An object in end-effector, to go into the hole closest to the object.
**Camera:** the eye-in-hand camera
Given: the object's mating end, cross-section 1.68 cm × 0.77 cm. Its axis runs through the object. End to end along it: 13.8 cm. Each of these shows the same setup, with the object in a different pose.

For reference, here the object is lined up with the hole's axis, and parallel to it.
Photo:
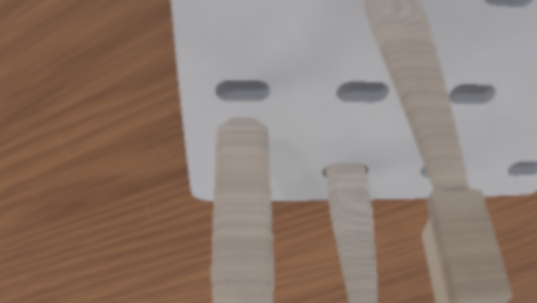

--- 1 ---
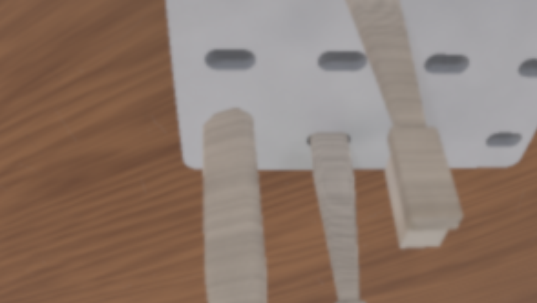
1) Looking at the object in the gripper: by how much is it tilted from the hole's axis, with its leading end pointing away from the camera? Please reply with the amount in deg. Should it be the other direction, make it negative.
-2

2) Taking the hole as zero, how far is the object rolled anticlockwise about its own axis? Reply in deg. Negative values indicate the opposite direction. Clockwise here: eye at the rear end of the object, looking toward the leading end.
21

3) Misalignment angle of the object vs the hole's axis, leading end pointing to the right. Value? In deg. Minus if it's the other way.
-3

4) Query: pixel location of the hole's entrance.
(230, 59)

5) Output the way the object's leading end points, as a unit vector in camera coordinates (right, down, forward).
[-0.08, -0.76, 0.64]

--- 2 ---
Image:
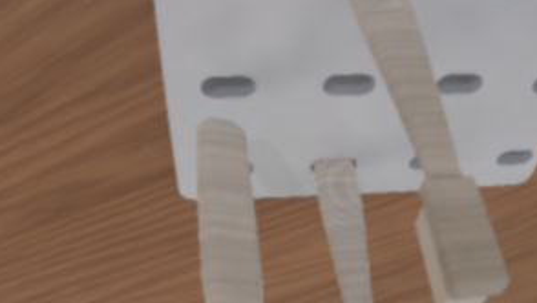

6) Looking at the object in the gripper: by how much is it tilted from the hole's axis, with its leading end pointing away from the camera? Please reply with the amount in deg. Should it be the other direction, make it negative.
0

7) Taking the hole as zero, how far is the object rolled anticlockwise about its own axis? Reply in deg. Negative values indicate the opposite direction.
-20

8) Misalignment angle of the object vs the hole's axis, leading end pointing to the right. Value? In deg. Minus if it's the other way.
-2

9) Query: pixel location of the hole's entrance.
(228, 87)

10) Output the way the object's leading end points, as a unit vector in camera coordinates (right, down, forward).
[-0.11, -0.73, 0.68]

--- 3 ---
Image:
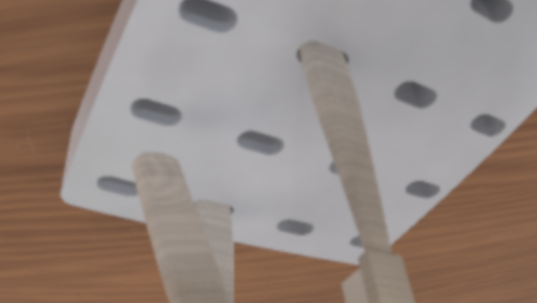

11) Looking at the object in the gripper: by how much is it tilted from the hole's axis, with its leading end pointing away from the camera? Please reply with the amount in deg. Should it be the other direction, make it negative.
8

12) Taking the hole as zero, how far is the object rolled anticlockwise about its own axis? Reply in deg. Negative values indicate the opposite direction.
6

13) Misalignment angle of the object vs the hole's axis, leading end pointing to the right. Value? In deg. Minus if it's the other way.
-13

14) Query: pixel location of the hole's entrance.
(156, 112)

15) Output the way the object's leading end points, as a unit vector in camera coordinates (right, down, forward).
[-0.35, -0.60, 0.72]

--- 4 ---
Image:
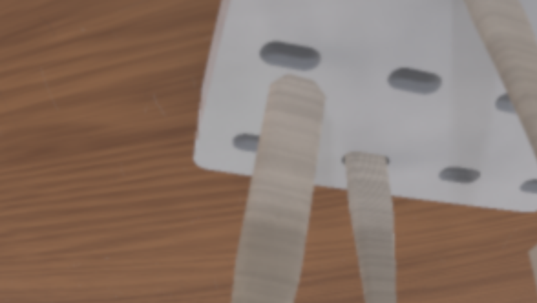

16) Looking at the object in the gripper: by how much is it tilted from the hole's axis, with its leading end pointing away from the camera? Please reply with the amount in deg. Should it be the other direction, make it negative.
-11

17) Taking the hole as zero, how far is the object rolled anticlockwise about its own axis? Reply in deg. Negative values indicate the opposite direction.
0

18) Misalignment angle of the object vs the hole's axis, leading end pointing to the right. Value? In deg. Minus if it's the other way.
10

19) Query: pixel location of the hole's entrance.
(290, 56)

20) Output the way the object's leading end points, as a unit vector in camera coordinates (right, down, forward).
[0.16, -0.87, 0.47]

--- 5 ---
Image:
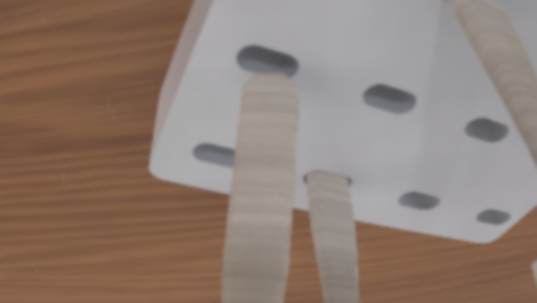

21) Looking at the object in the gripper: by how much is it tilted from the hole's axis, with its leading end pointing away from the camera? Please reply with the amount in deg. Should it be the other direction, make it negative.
-15

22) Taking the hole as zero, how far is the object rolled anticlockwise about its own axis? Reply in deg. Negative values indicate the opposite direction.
28

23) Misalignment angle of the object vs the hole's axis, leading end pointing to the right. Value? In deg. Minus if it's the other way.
7

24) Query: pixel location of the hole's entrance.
(267, 62)

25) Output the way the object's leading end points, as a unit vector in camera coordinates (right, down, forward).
[0.08, -0.88, 0.47]

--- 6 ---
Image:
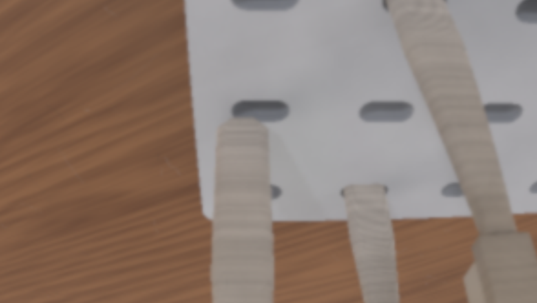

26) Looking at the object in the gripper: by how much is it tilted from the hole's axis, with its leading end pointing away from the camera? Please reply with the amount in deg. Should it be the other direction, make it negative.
0

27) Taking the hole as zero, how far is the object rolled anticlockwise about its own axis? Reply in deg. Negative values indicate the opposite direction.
0

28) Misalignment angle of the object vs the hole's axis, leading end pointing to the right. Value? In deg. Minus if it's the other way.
0

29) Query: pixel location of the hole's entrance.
(260, 111)

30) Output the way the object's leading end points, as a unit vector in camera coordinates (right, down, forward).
[-0.03, -0.73, 0.68]
